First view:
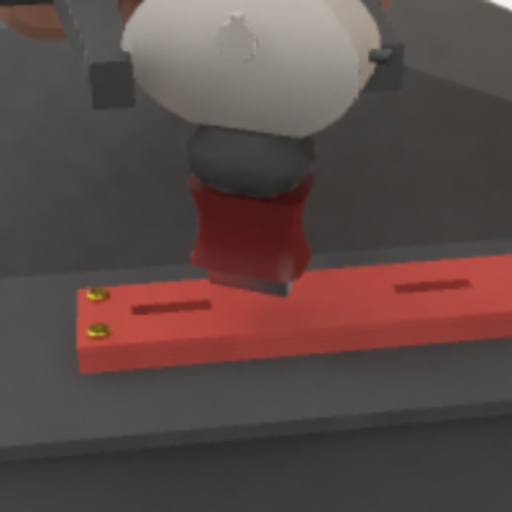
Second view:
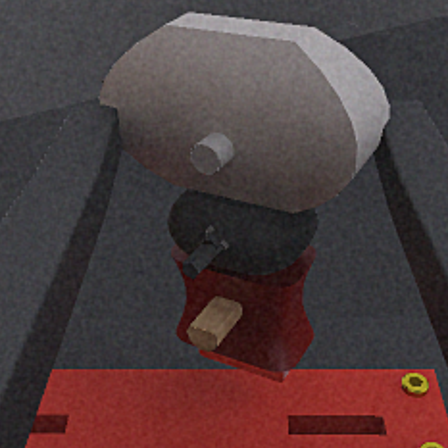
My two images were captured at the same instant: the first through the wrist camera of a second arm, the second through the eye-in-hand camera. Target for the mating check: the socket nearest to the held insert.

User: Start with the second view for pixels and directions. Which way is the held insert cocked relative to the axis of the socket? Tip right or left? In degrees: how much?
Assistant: 0.7° right
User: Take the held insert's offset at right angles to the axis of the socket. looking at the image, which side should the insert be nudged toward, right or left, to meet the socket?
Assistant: right
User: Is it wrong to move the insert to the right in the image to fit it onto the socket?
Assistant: No
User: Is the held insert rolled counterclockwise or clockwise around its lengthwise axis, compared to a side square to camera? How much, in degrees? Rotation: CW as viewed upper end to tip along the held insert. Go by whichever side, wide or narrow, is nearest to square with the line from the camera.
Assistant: 27.0° clockwise
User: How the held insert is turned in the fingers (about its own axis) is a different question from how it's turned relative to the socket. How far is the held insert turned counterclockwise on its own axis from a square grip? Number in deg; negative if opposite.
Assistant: -26.5
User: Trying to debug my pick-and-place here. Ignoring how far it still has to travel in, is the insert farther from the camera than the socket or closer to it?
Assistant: Farther
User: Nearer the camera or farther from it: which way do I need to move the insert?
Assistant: Nearer the camera.
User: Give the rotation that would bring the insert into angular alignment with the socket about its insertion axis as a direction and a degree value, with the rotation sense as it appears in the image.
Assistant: anticlockwise 26.4 deg
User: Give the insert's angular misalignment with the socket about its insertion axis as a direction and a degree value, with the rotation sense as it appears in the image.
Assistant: clockwise 26.4 deg
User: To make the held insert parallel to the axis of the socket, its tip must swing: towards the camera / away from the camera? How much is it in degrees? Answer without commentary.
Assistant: 4.8° away
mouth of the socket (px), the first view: [171, 307]
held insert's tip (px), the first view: [250, 285]
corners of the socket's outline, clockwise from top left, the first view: [131, 305], [210, 299], [212, 308], [131, 315]
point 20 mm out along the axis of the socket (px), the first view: [167, 237]
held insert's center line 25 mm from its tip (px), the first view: [250, 197]
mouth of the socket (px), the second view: [336, 425]
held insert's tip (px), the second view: [245, 362]
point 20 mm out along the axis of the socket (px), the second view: [341, 358]
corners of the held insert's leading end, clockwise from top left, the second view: [211, 343], [290, 369], [281, 383], [201, 355]
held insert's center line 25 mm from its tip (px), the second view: [243, 268]
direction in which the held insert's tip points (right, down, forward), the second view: [0.03, 0.91, 0.42]
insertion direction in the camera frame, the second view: [0.03, 0.87, 0.50]
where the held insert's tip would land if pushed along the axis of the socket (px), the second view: [245, 392]
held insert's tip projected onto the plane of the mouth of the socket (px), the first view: [251, 318]
